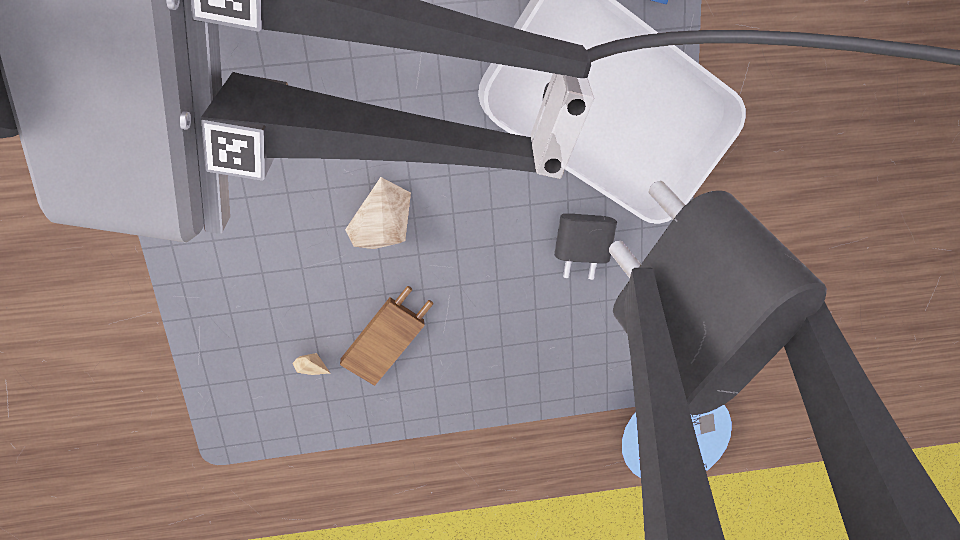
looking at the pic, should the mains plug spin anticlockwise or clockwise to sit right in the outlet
anticlockwise

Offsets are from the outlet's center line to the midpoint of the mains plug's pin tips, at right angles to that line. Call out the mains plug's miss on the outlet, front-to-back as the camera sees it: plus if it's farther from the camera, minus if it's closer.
+10 mm

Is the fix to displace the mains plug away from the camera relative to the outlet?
No

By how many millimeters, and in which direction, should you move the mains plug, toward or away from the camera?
10 mm toward the camera

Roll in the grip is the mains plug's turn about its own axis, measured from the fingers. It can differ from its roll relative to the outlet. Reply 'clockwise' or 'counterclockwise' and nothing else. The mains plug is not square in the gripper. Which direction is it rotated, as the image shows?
clockwise

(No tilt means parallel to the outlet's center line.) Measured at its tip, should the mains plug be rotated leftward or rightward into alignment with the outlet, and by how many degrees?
Rightward, 18.7°

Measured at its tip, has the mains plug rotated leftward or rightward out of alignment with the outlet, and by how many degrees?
Leftward, 18.7°

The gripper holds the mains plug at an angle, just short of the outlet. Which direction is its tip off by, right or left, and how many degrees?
Left, 18.7 degrees

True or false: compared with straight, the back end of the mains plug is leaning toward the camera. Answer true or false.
false

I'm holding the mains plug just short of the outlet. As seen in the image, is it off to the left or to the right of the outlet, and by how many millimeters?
To the right, 12 mm

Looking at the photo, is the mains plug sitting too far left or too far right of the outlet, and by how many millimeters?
Too far right, 12 mm
